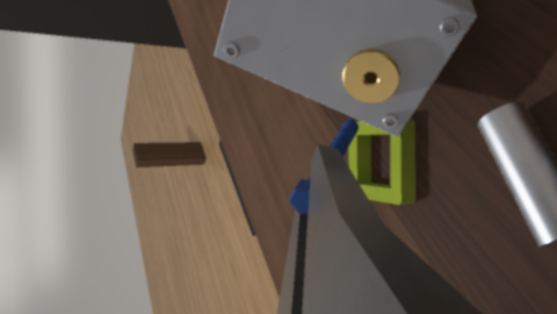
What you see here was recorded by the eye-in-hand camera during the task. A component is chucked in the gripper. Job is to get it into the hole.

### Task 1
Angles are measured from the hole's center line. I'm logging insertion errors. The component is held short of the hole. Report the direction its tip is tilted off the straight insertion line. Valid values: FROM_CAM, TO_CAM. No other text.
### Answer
FROM_CAM
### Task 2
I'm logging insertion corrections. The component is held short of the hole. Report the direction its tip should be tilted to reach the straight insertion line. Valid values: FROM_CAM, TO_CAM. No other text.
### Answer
TO_CAM
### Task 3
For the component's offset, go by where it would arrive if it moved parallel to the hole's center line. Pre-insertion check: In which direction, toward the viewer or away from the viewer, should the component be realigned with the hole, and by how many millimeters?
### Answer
Away from the viewer, 4 mm
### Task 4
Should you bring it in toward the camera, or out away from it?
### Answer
Out away from it
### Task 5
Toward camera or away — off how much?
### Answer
4 mm toward the camera.
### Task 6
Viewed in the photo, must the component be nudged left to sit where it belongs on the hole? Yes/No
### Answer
No
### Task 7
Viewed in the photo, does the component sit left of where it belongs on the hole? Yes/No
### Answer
Yes
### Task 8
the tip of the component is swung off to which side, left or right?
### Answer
right
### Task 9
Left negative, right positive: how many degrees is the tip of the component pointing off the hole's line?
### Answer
10.2°
